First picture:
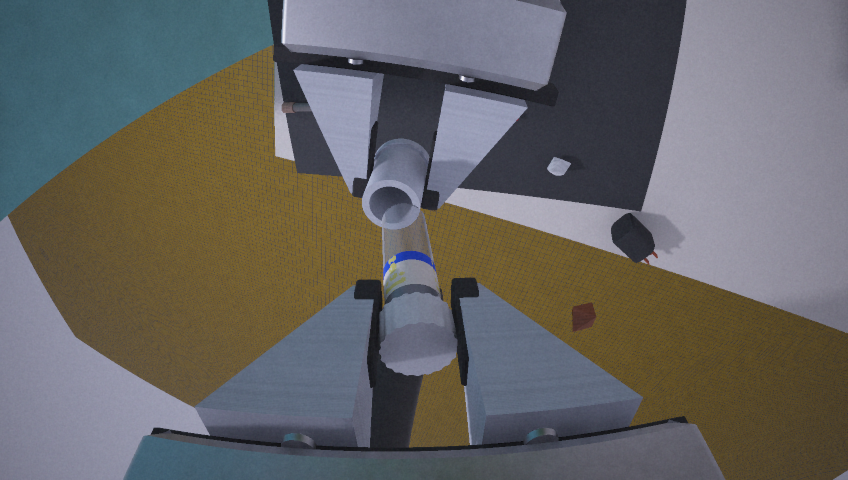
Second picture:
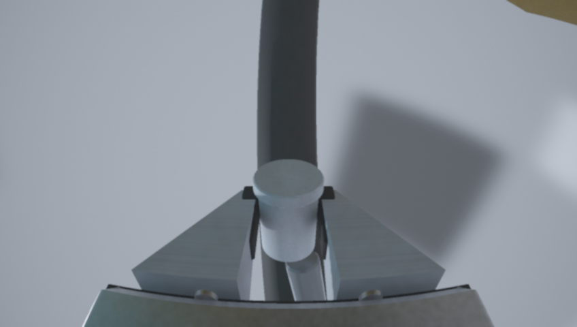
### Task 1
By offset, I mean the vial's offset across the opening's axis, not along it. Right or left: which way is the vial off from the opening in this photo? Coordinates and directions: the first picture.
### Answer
It's off to the right.
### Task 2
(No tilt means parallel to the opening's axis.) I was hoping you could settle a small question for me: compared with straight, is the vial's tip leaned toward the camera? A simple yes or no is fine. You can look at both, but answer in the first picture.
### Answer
No
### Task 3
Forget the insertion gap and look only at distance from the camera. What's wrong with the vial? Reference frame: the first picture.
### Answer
Too close to the camera.
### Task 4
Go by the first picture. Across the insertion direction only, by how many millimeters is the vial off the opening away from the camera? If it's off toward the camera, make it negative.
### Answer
-1.5 mm
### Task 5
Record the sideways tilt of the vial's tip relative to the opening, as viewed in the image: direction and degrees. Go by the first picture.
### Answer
Left, 9.5°
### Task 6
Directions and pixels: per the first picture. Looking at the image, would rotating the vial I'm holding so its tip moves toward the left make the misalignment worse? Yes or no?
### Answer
Yes
